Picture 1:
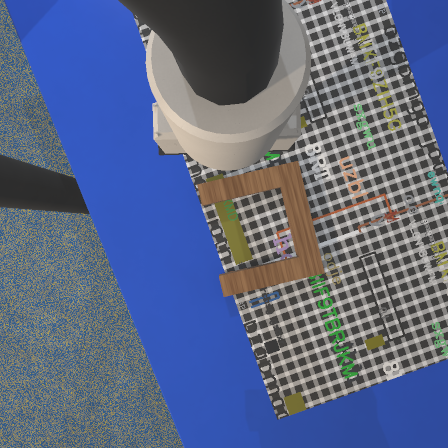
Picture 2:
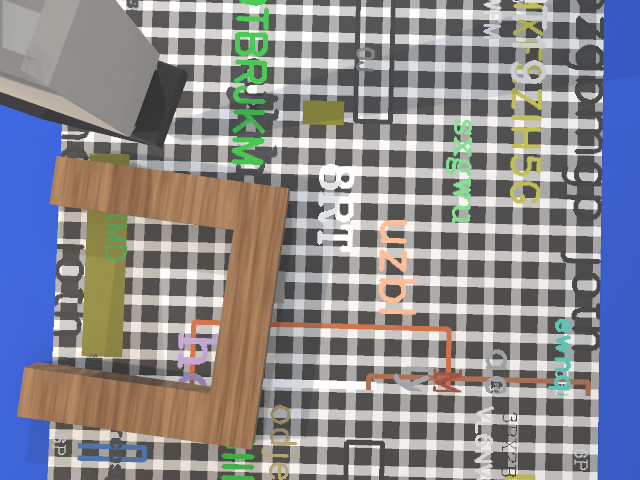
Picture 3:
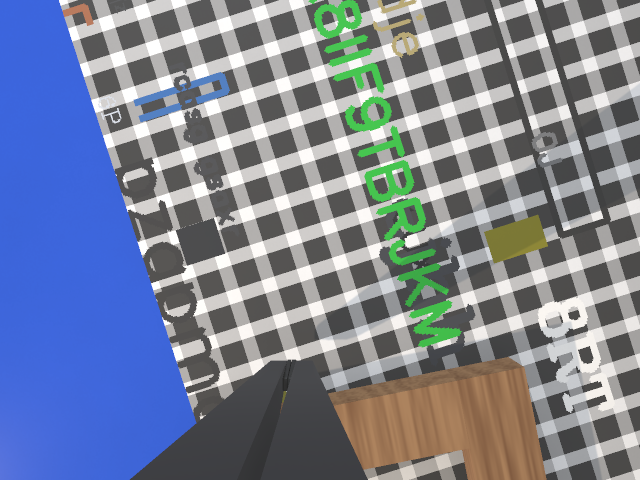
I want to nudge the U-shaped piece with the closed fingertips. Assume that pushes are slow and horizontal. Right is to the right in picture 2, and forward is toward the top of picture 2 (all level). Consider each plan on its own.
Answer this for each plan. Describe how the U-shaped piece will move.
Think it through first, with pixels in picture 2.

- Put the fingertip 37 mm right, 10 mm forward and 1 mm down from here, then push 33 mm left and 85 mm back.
Center of mass: (180, 303)
Path: (208, 118) to (143, 279)
Looking along the push, its line passes 22 mm right of the center of mass.
Pushing on the right turns it counterclockwise.
Answer: It slides, and turns counterclockwise by about 10° (seen from above).

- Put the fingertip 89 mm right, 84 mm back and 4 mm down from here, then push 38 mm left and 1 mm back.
Center of mass: (180, 303)
Path: (308, 297) to (235, 300)
Looking along the push, its line passes 1 mm right of the center of mass.
That leaves almost no lever to turn it.
Answer: It slides along with almost no turn.

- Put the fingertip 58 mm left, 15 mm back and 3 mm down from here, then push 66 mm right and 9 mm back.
Center of mass: (180, 303)
Path: (29, 166) to (153, 183)
Looking along the push, its line passes 61 mm left of the center of mass.
Pushing on the left turns it clockwise.
Answer: It slides, and turns clockwise by about 20° (seen from above).

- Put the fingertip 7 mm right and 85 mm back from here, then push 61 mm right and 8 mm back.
Center of mass: (180, 303)
Path: (149, 300) to (266, 316)
The line of the push goes through the center of mass.
That leaves almost no lever to turn it.
Answer: It slides along with almost no turn.

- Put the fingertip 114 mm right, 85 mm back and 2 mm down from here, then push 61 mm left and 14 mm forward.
Center of mass: (180, 303)
Path: (356, 300) to (239, 273)
Looking along the push, its line passes 23 mm right of the center of mass.
Pushing on the right turns it counterclockwise.
Answer: It slides, and turns counterclockwise by about 10° (seen from above).
